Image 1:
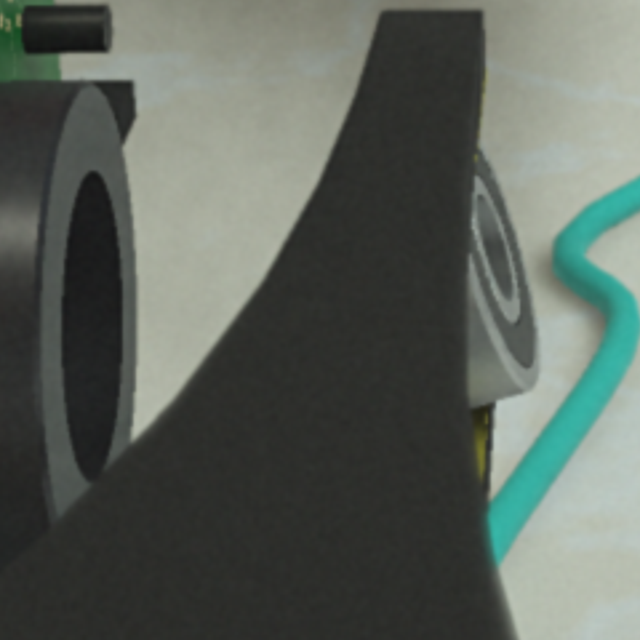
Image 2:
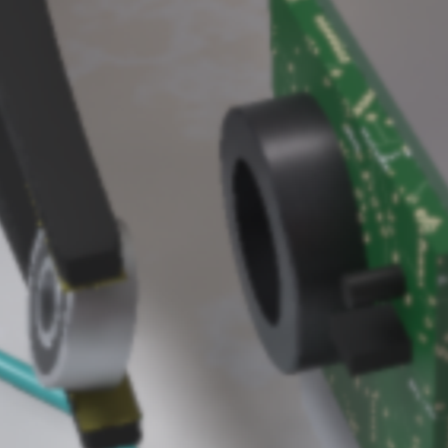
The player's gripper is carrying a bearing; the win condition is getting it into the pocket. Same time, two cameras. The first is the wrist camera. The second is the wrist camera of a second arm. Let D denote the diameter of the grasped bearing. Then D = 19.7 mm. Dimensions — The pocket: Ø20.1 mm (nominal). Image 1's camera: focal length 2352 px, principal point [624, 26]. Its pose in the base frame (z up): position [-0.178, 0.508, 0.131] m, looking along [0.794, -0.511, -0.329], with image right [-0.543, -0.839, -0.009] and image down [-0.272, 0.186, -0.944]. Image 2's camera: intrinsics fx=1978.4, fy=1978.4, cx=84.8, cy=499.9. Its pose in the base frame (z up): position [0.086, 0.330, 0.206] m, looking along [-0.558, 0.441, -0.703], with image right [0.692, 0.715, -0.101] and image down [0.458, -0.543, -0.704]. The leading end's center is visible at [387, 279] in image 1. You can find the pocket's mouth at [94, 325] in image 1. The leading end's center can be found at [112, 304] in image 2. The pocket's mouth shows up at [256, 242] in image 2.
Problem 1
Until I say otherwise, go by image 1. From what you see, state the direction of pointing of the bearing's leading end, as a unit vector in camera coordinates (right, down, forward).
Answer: [-0.95, 0.29, 0.11]

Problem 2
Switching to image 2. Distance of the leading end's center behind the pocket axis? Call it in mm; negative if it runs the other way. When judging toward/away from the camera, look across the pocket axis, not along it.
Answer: -4.4

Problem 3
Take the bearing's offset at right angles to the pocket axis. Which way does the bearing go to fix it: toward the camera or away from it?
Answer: Away from the camera, 4.4 mm.

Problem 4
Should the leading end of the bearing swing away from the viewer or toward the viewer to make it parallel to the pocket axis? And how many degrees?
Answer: 9 degrees toward

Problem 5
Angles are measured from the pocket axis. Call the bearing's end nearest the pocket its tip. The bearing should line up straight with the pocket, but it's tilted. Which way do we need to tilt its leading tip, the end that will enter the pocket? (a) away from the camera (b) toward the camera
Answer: b

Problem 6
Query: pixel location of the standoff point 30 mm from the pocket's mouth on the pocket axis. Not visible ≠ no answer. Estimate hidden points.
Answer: [6, 299]

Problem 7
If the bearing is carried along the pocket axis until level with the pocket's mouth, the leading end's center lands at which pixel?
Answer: [269, 268]

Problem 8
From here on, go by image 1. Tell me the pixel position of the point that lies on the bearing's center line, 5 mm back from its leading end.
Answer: [458, 258]

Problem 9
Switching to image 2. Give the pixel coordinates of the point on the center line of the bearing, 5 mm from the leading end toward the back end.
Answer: [69, 302]

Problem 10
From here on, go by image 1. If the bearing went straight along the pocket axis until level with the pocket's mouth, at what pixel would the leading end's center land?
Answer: [108, 285]

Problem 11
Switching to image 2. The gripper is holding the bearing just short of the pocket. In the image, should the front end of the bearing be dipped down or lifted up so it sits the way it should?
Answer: up

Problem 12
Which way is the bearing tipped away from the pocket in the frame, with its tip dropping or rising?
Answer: dropping

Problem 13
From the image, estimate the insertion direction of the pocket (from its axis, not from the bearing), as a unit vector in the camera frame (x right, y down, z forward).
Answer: [0.97, -0.23, 0.09]

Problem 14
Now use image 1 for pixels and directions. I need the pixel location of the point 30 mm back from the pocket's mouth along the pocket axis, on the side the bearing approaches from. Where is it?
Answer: [556, 314]
